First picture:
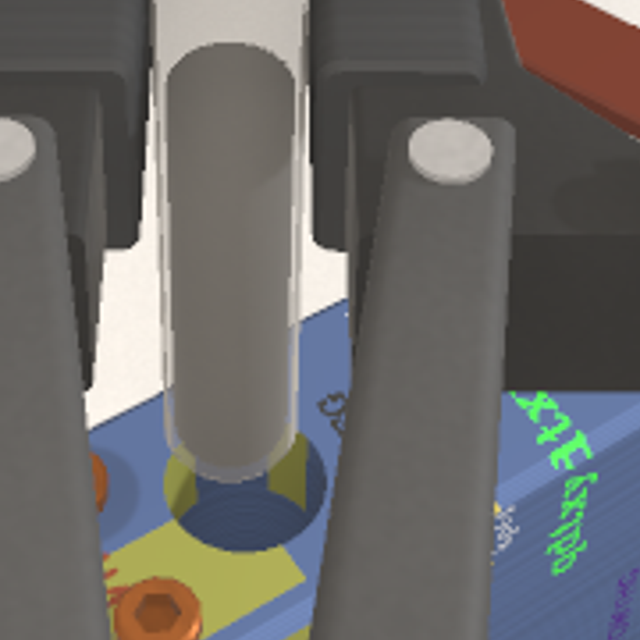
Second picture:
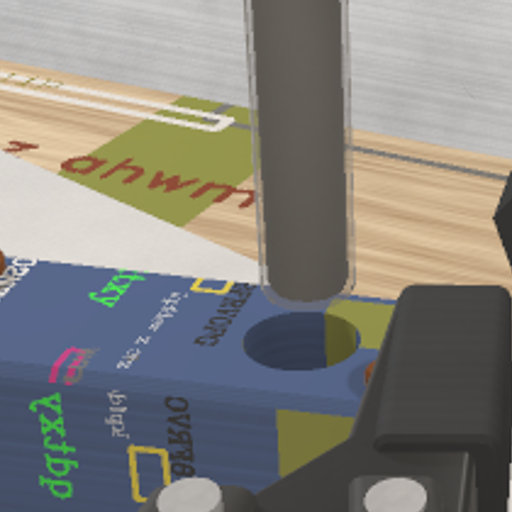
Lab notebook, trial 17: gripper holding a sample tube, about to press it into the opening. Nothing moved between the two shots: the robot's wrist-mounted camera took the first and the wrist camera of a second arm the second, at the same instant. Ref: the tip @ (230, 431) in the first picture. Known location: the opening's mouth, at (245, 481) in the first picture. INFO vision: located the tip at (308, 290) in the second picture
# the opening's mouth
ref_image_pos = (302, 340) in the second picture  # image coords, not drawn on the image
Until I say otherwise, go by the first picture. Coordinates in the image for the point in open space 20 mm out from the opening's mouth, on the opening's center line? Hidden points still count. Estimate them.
(245, 324)
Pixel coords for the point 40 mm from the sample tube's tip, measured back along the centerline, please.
(230, 71)
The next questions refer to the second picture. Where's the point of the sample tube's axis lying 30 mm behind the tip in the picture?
(297, 40)
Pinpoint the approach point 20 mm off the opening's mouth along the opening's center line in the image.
(295, 185)
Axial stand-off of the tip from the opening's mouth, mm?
7.1 mm
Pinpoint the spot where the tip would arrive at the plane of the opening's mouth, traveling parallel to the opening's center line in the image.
(310, 343)
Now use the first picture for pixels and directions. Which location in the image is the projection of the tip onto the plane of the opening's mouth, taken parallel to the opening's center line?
(230, 484)
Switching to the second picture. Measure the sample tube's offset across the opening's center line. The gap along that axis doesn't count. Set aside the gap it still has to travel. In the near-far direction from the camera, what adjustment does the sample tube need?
Move it farther from the camera.
